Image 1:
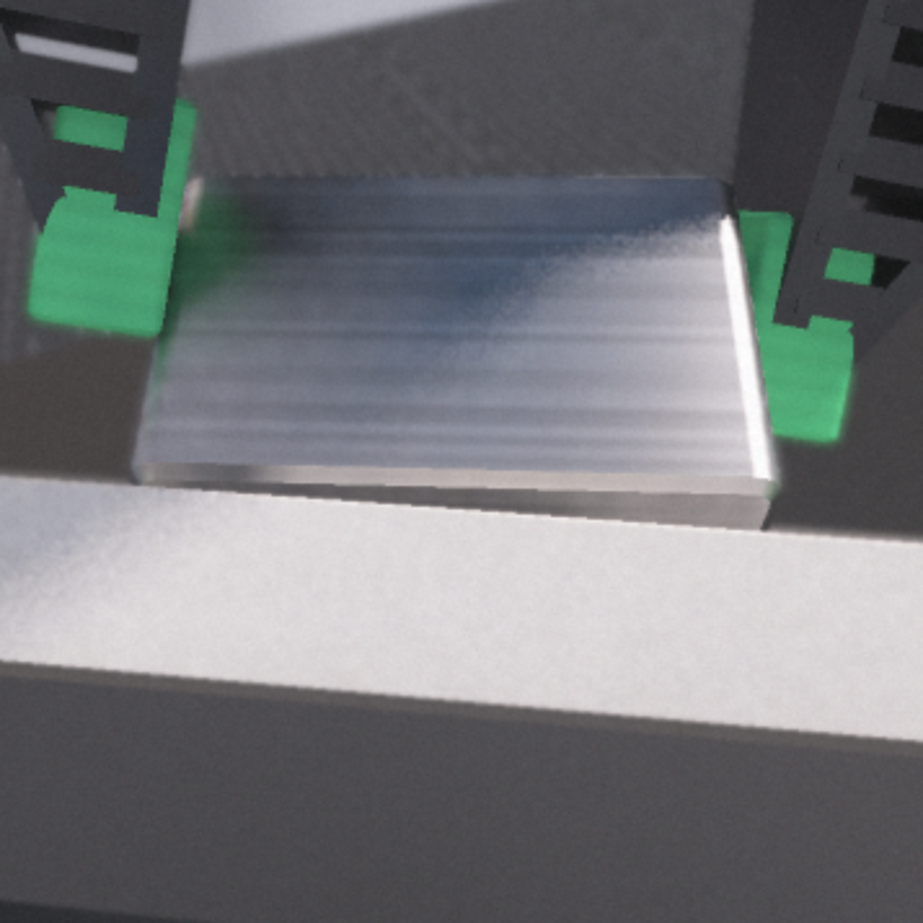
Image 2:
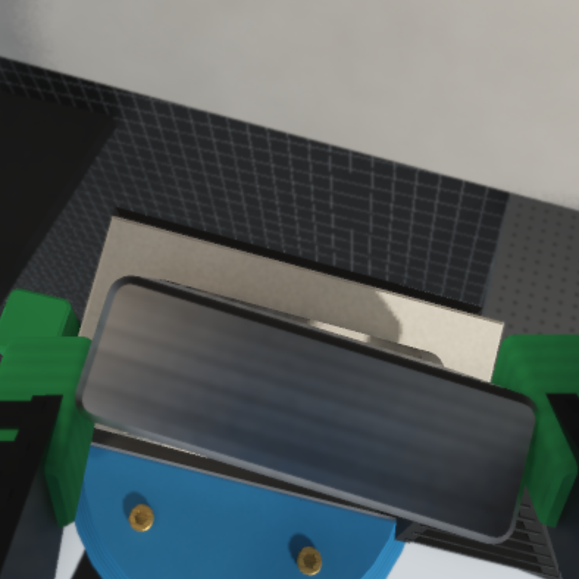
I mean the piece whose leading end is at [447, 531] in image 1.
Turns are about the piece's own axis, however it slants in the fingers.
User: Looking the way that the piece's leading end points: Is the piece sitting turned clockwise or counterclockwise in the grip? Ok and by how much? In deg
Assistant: clockwise, 17°
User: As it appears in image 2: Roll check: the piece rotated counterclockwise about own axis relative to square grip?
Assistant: no
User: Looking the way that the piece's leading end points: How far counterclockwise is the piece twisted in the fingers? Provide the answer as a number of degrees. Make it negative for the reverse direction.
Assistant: -17
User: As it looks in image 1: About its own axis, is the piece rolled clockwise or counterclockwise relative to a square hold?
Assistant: counterclockwise
